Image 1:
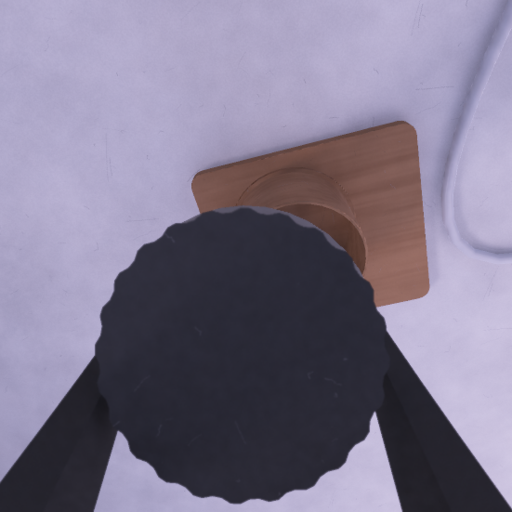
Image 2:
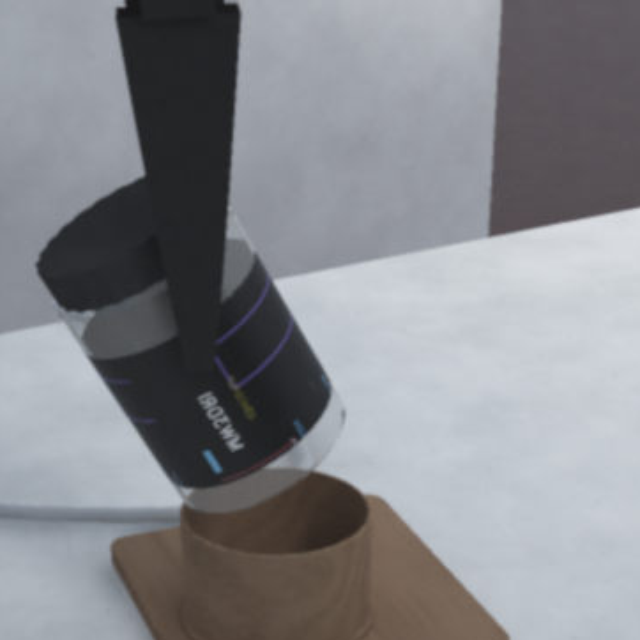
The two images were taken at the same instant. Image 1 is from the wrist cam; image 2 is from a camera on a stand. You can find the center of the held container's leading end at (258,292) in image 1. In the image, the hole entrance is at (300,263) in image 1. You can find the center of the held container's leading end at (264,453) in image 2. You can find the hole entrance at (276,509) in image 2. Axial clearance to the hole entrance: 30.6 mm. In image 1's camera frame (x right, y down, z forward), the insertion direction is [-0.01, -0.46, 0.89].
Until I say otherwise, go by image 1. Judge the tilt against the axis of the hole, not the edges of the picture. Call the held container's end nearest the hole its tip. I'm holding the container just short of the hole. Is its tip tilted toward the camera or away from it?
Away from the camera.
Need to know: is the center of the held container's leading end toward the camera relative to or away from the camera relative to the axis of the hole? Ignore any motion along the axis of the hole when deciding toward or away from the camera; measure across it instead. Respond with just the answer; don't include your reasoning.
toward
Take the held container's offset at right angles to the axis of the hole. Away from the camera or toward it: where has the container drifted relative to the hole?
Toward it
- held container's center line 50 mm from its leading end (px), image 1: (251,316)
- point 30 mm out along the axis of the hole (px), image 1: (307,302)
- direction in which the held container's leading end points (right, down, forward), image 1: [0.03, 0.01, 1.00]
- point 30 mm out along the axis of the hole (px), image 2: (276,427)
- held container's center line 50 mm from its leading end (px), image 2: (186,327)
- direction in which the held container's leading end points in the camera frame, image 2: [0.44, 0.76, 0.48]
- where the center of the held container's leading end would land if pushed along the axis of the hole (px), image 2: (265,539)
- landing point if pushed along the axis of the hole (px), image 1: (257,254)
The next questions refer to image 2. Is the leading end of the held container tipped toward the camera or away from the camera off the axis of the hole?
away
